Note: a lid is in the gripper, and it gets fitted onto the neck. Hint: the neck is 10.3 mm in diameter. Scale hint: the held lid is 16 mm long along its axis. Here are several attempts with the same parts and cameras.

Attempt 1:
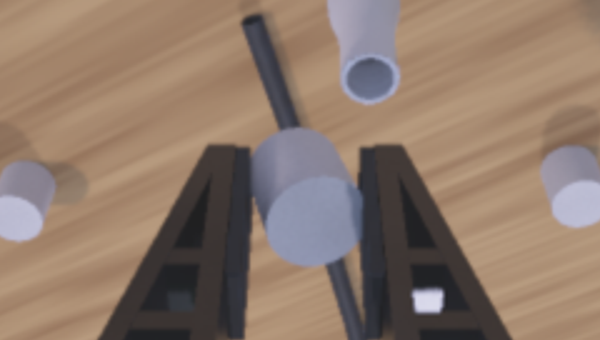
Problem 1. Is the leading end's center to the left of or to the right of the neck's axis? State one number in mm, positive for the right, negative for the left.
-12.8
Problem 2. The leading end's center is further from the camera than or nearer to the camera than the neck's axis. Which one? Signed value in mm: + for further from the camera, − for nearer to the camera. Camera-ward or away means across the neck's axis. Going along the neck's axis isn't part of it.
-1.1

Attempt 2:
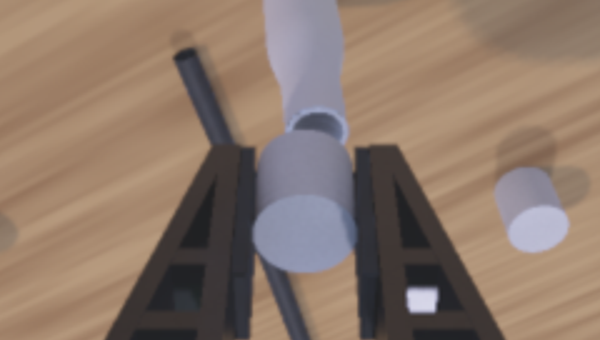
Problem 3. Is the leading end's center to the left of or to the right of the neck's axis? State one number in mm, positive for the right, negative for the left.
-2.6
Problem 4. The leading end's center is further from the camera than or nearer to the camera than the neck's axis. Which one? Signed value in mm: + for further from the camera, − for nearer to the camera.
-2.3

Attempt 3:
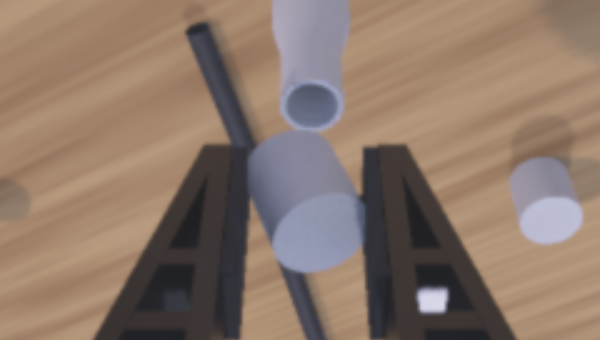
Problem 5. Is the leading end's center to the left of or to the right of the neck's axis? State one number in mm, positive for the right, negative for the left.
-3.5
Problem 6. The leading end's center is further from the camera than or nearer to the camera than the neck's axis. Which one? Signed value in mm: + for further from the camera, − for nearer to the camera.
2.1

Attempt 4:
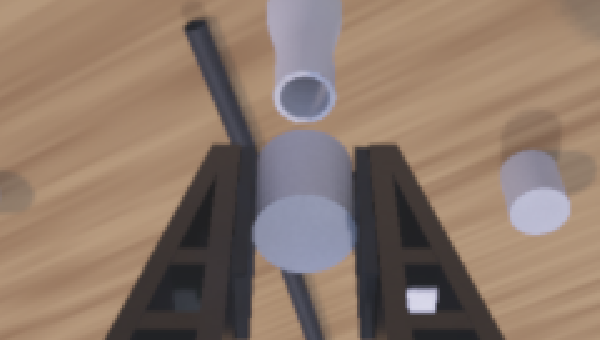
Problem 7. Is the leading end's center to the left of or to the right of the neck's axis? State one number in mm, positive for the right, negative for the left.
0.0
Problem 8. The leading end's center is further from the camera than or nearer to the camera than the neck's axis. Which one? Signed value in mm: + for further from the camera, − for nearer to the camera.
0.0

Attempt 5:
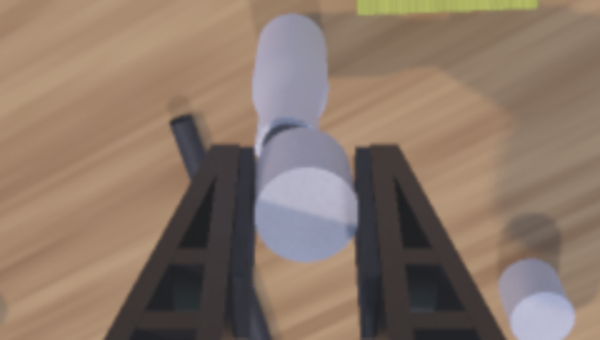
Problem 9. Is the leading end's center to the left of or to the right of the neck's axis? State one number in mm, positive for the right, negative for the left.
2.4
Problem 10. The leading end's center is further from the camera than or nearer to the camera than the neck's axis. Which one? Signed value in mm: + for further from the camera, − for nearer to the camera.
-0.1

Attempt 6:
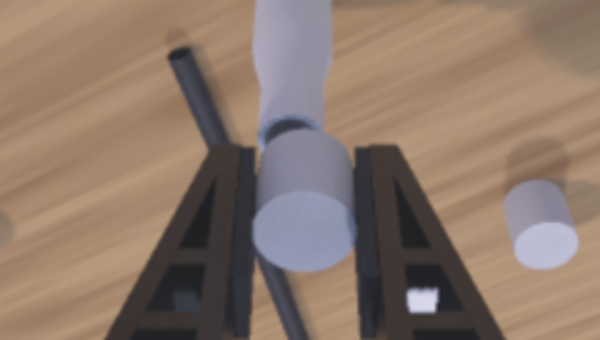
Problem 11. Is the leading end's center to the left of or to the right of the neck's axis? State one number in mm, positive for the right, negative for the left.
2.3
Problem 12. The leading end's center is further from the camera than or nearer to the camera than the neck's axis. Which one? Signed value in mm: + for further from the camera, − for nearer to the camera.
1.1

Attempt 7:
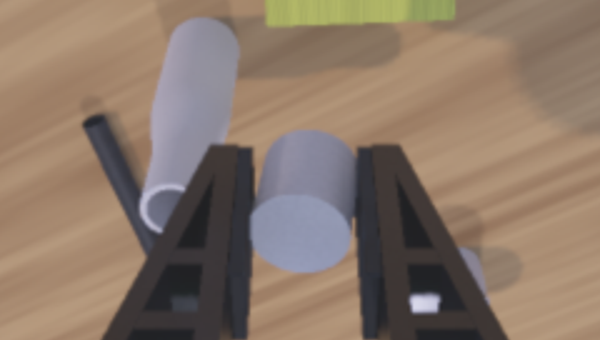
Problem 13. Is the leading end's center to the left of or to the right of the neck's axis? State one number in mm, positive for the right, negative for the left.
20.6
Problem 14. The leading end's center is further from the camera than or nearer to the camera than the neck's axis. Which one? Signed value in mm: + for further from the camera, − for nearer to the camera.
-11.9

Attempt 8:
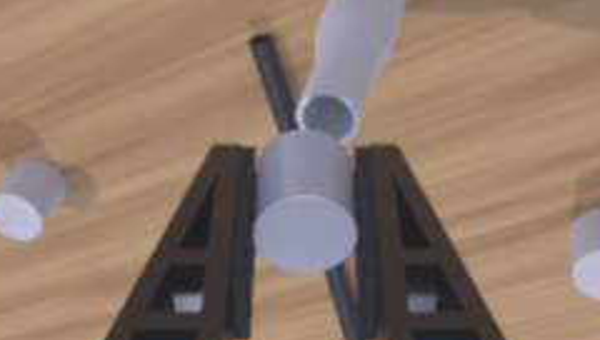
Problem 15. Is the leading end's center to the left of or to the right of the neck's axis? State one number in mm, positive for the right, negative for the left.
-0.9
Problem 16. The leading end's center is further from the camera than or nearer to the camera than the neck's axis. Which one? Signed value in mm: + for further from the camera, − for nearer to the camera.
1.7
